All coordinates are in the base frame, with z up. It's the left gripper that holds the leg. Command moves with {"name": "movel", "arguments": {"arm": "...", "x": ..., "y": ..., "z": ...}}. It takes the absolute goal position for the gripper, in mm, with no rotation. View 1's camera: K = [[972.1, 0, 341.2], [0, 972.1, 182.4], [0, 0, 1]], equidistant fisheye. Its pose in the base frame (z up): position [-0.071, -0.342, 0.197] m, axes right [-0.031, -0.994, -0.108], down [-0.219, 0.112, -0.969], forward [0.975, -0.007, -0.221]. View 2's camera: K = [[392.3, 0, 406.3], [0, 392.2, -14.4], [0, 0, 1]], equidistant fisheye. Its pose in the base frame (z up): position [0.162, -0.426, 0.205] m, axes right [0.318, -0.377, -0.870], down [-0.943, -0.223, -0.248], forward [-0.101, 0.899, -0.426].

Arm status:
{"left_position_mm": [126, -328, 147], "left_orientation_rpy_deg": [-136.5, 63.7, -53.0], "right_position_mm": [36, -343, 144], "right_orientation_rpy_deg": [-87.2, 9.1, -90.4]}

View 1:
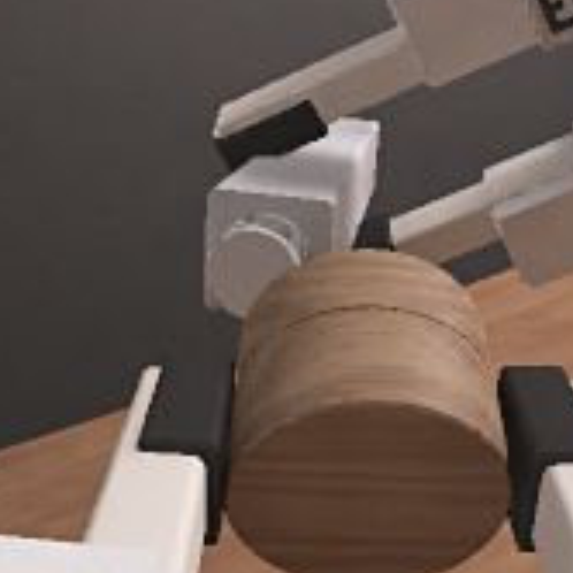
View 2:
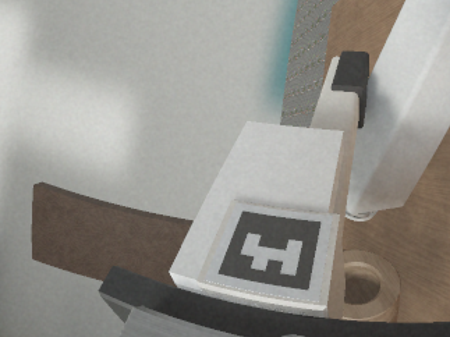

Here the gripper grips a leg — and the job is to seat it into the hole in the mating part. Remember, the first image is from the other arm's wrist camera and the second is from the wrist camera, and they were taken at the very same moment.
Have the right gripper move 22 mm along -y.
{"name": "movel", "arguments": {"arm": "right", "x": 36, "y": -365, "z": 144}}
